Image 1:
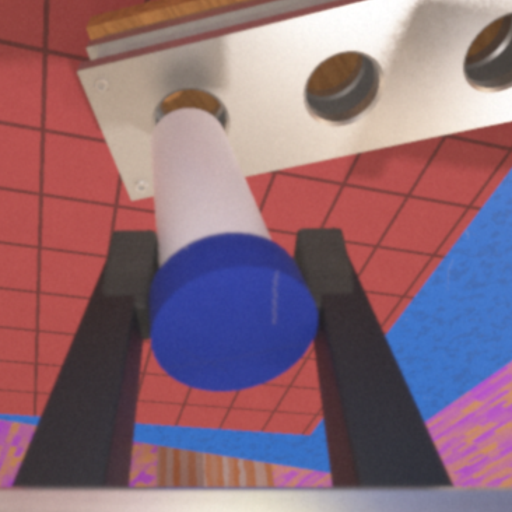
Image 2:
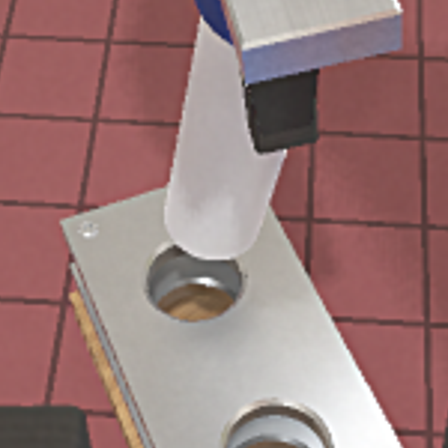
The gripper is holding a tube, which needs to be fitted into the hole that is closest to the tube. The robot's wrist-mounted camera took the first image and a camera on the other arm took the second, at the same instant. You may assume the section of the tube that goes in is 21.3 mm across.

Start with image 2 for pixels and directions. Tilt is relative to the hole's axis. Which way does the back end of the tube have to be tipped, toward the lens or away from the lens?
Away from the lens
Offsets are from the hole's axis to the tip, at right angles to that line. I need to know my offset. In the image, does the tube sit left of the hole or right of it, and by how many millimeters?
Right of it, 4.4 mm
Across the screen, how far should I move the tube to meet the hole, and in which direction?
4.4 mm to the left
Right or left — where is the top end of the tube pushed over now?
It is pushed over to the right.
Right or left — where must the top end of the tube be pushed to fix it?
It must be pushed to the left.
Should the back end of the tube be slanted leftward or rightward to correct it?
It should be slanted leftward.
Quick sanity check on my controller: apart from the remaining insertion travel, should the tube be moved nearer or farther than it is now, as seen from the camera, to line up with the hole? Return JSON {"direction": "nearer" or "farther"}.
{"direction": "nearer"}
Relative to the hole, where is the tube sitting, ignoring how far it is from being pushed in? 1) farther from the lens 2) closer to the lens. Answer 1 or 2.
1
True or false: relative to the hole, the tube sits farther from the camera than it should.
True
